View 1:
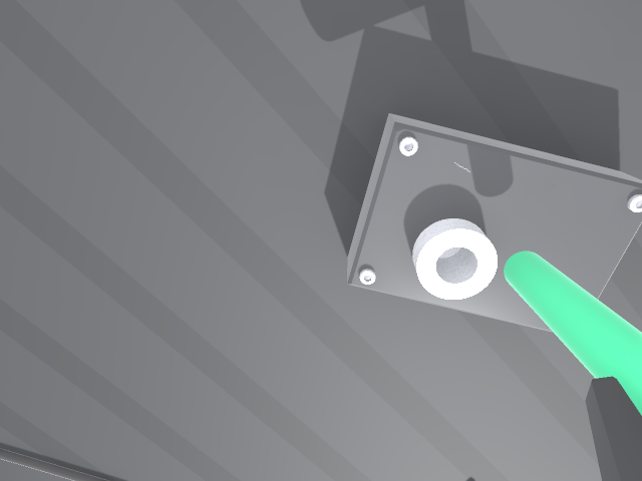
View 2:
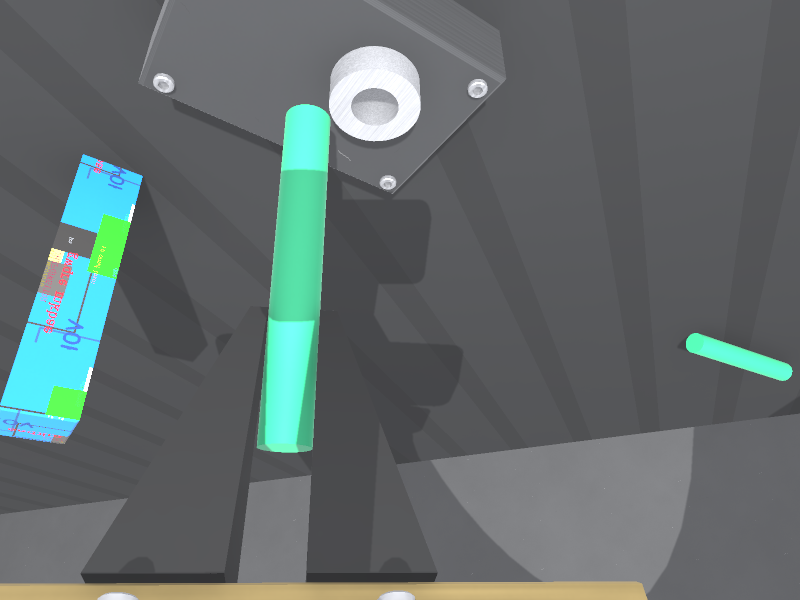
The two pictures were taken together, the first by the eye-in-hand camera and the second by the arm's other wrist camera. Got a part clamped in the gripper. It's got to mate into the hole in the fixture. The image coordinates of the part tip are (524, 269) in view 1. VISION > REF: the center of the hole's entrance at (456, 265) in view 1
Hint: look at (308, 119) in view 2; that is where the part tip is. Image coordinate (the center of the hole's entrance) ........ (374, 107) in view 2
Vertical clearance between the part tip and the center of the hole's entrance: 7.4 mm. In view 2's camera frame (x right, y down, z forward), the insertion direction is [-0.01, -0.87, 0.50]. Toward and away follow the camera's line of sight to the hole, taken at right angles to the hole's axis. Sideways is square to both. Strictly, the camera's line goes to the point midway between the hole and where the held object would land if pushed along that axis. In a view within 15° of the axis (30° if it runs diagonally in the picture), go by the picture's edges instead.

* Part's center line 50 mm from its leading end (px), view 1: (640, 375)
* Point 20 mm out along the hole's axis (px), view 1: (475, 302)
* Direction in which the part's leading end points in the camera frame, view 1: [0.09, -0.24, 0.97]
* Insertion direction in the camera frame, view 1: [0.05, -0.38, 0.92]
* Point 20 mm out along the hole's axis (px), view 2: (374, 165)
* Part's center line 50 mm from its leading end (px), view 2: (294, 307)
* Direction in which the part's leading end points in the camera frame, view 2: [0.00, -0.93, 0.37]
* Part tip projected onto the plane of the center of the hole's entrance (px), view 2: (310, 98)
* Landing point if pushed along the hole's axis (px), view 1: (514, 258)
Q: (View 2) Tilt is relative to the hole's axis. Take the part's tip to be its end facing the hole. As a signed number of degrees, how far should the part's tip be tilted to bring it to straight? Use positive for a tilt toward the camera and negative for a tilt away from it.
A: -8.4°
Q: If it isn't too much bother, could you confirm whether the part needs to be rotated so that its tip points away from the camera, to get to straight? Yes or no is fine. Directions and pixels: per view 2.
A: Yes
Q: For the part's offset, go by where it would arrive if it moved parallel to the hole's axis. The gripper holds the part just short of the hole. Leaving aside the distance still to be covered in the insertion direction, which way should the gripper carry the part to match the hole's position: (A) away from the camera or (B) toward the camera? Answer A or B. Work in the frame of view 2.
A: A
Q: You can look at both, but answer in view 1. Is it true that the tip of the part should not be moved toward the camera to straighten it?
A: No
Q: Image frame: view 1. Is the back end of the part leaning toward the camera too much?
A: Yes
